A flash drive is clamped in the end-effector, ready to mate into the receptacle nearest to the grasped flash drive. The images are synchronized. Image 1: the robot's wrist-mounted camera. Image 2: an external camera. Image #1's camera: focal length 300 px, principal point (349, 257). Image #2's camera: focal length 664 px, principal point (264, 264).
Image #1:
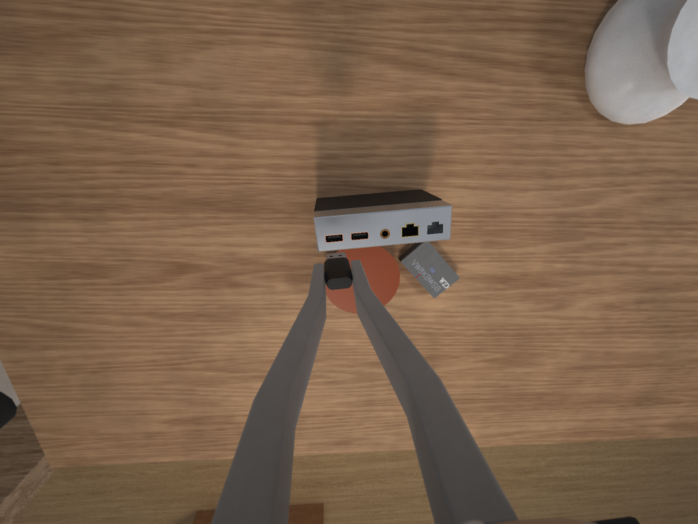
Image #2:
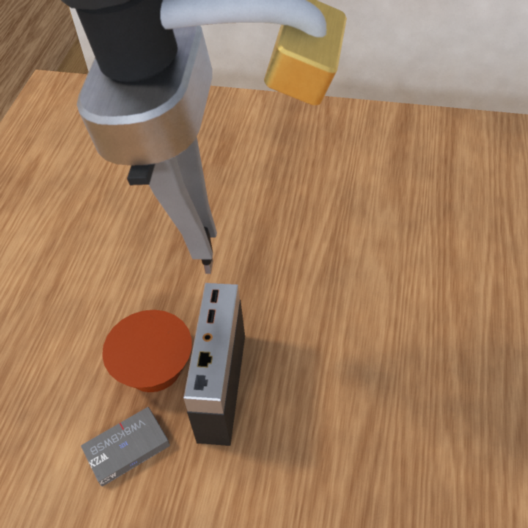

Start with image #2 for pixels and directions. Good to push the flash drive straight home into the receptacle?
Yes. It's lined up and straight, so push it straight in.
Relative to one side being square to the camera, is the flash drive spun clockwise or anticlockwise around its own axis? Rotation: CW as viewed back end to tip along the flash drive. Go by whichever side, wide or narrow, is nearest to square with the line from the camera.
clockwise
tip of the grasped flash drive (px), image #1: (335, 256)
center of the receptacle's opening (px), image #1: (334, 238)
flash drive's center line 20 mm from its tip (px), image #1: (337, 268)
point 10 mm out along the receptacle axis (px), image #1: (334, 242)
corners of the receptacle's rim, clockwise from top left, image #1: (325, 236), (342, 234), (342, 240), (326, 242)
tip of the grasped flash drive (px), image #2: (209, 267)
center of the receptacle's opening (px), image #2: (214, 296)
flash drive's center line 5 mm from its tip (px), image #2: (208, 263)
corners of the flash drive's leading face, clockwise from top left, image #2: (207, 261), (213, 261), (211, 274), (205, 273)
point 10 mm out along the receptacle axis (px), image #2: (213, 288)
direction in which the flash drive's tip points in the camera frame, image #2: [0.04, 0.60, 0.80]
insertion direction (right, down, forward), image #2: [0.04, 0.61, 0.79]
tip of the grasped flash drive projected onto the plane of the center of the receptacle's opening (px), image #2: (214, 296)
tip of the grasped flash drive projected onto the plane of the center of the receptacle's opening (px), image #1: (334, 238)
